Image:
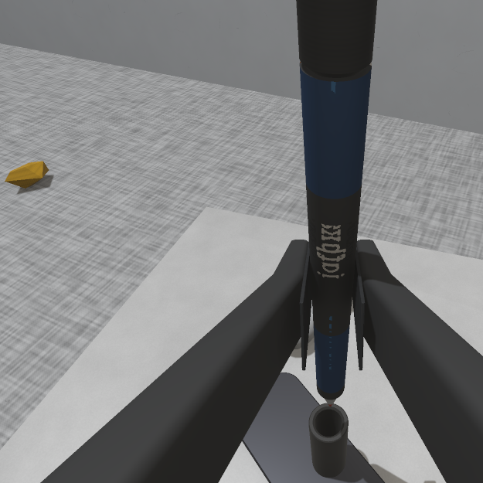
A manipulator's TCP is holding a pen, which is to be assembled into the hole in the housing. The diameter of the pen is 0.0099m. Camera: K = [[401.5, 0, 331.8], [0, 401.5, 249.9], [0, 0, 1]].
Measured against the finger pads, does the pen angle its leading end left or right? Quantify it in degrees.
1 degree left
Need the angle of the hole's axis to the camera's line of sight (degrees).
23
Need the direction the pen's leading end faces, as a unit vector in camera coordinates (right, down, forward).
[-0.01, 0.65, 0.76]
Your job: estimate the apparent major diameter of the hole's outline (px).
28
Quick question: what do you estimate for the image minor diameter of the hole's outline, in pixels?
27
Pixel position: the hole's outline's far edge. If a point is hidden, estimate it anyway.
[328, 408]
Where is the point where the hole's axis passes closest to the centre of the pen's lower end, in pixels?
[328, 404]
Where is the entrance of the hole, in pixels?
[328, 421]
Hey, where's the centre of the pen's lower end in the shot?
[330, 405]
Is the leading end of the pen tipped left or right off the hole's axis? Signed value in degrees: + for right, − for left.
0
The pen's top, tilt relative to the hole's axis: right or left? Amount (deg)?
0 degrees
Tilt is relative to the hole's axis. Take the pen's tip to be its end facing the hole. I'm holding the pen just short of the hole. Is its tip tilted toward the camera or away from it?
Away from the camera.
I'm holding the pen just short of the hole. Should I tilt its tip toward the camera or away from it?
Toward the camera.
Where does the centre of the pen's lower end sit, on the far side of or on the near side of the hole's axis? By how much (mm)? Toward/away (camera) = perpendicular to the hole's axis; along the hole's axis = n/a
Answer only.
0 mm
